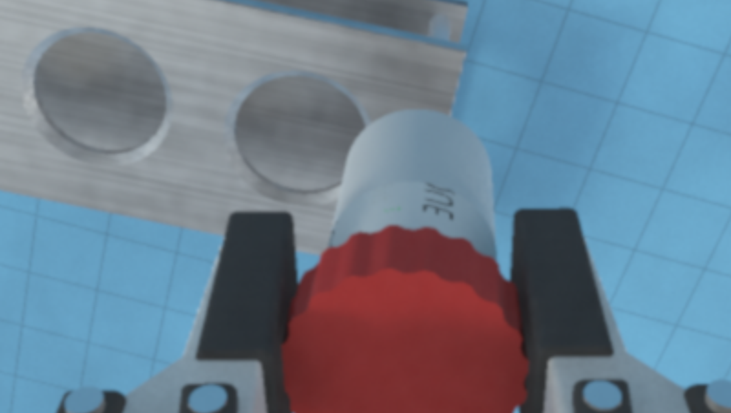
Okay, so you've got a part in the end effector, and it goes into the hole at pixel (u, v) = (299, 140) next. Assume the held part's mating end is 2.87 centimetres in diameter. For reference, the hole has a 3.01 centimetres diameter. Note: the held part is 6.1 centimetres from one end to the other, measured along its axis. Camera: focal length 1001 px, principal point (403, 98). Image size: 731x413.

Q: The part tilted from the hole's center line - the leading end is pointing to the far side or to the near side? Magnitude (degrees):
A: 2° to the far side
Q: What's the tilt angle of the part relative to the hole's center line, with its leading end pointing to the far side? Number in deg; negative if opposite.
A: +2
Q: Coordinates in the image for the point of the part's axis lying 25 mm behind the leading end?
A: (413, 240)
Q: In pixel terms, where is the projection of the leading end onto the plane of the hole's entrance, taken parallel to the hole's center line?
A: (423, 121)
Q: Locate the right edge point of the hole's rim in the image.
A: (365, 155)
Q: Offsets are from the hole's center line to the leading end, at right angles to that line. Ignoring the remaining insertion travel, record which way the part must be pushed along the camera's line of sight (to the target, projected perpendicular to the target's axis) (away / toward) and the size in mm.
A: Away, 11.4 mm
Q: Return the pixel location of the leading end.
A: (418, 172)
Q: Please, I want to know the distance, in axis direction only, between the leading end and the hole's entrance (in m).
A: 0.0224
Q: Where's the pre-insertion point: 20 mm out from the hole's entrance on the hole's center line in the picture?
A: (283, 186)
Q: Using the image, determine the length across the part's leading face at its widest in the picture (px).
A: 130
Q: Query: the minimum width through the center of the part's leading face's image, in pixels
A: 114
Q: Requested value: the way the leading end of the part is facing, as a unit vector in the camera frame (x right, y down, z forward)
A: [0.05, -0.41, 0.91]
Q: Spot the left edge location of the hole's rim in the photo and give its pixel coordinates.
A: (232, 125)
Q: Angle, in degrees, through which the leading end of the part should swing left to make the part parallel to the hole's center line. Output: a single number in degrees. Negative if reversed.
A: -1
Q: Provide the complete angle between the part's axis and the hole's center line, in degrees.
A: 2
